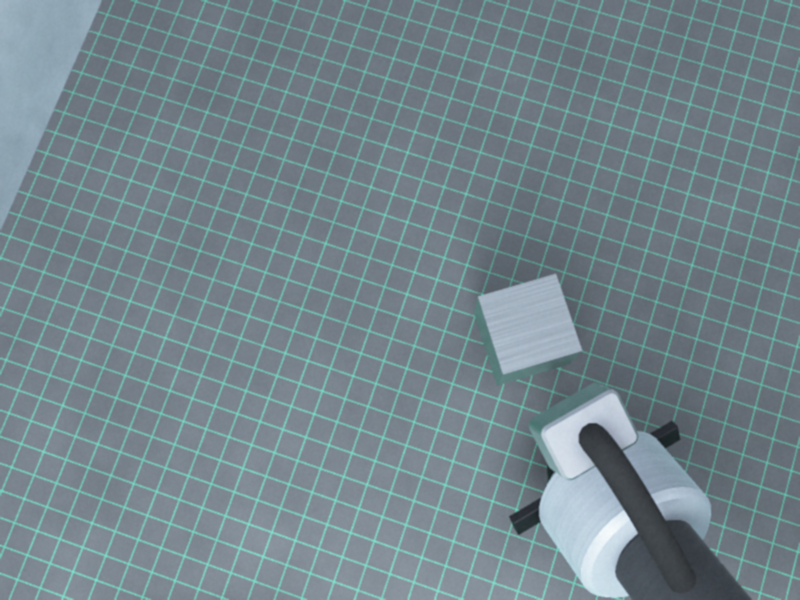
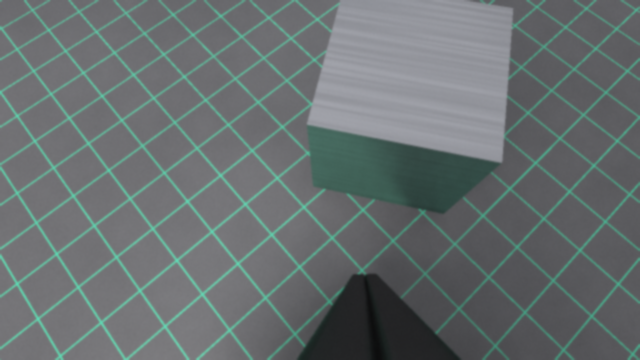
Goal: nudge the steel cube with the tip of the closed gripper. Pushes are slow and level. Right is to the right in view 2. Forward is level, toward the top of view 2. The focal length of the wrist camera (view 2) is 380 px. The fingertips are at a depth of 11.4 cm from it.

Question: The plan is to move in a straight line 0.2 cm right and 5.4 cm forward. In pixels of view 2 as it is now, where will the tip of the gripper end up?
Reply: (362, 121)

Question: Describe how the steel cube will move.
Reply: It slides, and turns clockwise by about 20° (seen from above).
